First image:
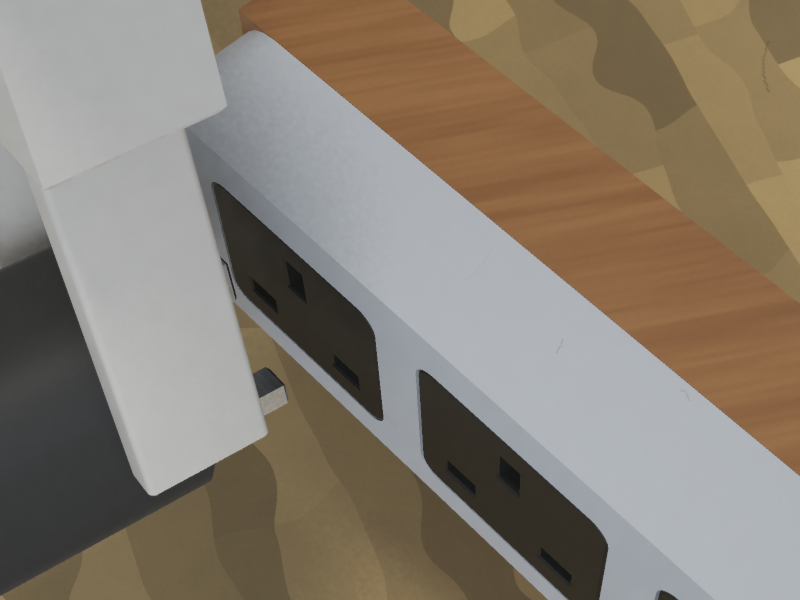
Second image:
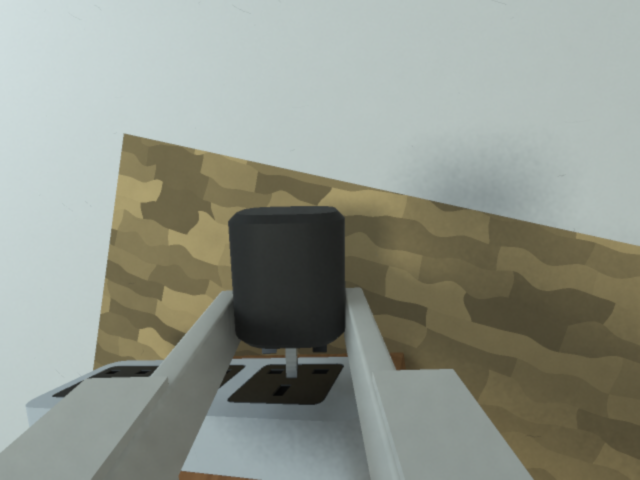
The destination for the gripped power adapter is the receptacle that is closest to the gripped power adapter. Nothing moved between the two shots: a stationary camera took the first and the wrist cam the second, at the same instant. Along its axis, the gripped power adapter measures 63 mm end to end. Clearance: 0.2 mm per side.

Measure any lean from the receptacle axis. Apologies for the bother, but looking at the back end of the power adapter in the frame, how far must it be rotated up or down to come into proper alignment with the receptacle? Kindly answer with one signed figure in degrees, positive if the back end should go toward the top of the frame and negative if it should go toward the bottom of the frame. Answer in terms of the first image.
-11°
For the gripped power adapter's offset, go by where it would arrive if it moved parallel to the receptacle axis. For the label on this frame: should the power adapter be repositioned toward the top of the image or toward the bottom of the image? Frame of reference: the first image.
Bottom
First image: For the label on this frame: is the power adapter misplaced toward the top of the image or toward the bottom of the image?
Top
